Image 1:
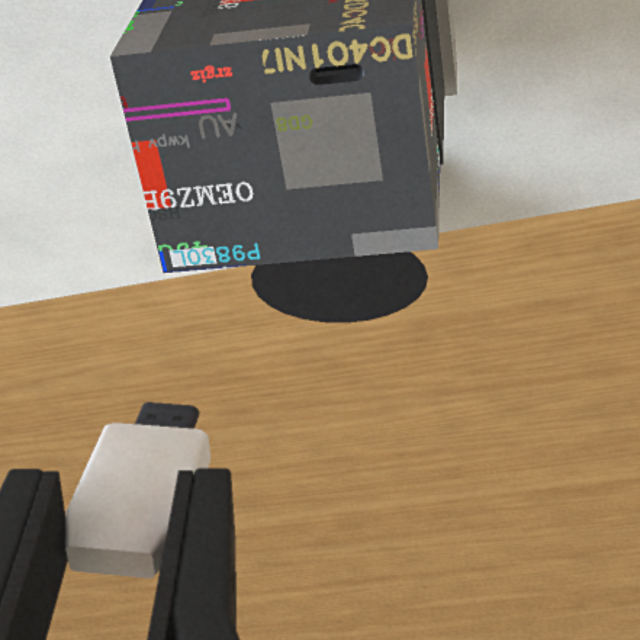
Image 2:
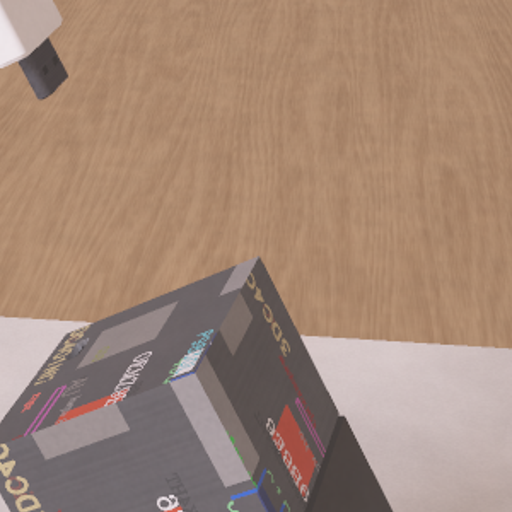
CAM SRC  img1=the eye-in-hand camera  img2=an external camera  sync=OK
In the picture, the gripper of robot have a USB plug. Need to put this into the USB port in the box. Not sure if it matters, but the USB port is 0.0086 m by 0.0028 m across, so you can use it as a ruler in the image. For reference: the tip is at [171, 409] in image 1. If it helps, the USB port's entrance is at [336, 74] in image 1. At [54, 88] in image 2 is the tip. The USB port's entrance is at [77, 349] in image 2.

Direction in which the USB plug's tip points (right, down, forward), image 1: [0.13, -0.56, 0.81]

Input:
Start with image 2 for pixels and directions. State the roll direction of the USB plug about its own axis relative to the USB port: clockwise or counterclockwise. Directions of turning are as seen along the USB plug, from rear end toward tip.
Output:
Clockwise

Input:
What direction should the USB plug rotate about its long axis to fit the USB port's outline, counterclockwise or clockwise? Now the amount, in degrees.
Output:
Counterclockwise, 7°
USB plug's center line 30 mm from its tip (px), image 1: [110, 561]
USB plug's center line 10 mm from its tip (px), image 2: [21, 26]

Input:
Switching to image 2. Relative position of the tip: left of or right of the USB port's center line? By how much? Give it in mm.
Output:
Right, 16.1 mm

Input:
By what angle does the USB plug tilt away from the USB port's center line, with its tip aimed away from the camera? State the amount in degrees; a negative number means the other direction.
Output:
5

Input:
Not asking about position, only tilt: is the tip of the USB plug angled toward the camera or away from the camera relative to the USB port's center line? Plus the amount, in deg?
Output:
Away, 5°
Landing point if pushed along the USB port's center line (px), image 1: [218, 252]
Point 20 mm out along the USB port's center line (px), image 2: [23, 249]

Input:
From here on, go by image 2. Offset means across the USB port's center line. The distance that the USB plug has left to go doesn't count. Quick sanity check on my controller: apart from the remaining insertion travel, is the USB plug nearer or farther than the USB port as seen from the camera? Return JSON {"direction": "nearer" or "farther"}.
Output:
{"direction": "nearer"}
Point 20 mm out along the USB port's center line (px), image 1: [325, 128]
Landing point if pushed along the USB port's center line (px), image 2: [192, 351]
